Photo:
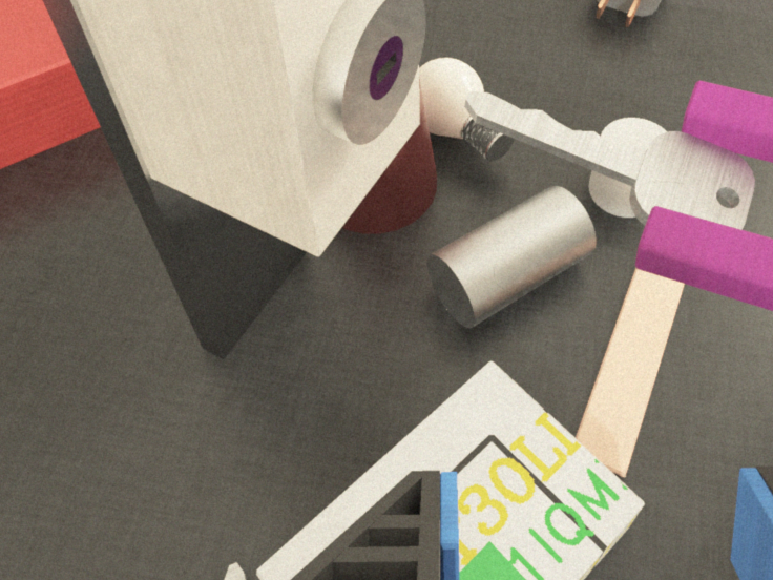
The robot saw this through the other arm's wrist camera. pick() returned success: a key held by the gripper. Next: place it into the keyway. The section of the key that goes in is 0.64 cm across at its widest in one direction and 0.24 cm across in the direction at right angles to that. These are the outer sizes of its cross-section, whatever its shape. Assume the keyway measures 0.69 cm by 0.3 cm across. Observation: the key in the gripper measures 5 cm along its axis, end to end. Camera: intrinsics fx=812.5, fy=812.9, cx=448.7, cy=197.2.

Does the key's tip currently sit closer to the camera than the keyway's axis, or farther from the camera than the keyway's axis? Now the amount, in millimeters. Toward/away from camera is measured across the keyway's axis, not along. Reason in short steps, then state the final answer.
Tip at [467, 98], keyway at [386, 68]
Gap along the axis ≈ 17.3 mm
Pushed straight in, it lands at [381, 65]
Its miss has a component of 6.1 px closer to the camera
Scale that way ≈ 2.21 px/mm
Offset = 6.1 / 2.21 = 2.8 mm
So: Closer, 2.8 mm
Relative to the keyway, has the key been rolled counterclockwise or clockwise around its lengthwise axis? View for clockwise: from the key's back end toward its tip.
Counterclockwise
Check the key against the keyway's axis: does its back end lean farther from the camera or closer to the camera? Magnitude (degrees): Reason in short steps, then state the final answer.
If it were straight, the key would be seen about 73° from end-on
It's seen about 82° from end-on
Its back end leans 82 - 73 = 9° farther from the camera, so its tip points closer to the camera
So: Farther, 9 degrees
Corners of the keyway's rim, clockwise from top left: [395, 50], [396, 62], [377, 85], [376, 73]
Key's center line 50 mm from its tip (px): [743, 210]
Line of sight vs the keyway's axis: 67 degrees
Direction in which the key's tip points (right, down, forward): [-0.92, -0.38, 0.11]
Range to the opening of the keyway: 15.1 cm
